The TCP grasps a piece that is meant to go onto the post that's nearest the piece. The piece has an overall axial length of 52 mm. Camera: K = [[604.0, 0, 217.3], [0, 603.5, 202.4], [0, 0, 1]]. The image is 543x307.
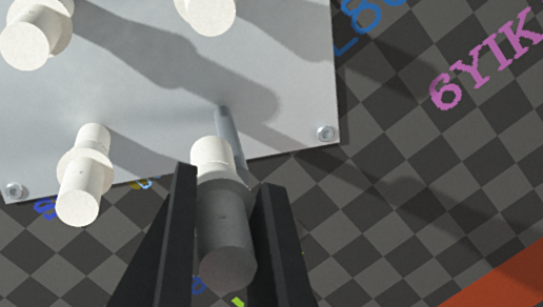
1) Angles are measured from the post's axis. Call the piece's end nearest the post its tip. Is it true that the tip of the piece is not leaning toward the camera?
No
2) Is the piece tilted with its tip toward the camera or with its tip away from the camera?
It's tilted 3° with its tip toward the camera.
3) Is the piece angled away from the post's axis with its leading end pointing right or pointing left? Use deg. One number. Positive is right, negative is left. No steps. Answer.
1
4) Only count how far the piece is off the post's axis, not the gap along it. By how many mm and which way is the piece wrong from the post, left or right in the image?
6 mm left
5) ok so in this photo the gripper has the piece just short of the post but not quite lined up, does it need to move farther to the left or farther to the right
farther to the right
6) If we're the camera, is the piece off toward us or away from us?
toward us
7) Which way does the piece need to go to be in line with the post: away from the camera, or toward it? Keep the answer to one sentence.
It needs to go away from the camera.
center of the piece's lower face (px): (211, 154)
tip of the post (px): (238, 177)
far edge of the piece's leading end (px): (215, 171)
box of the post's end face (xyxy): [229, 169, 248, 186]
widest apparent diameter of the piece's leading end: 42 px
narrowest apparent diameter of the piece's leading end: 37 px
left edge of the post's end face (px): (229, 179)
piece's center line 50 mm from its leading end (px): (227, 263)
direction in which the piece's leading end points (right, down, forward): [-0.08, -0.53, 0.85]
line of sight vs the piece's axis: 28°
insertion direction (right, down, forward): [-0.08, -0.49, 0.87]
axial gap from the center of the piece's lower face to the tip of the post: 0 mm
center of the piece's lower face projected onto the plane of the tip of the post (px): (211, 153)
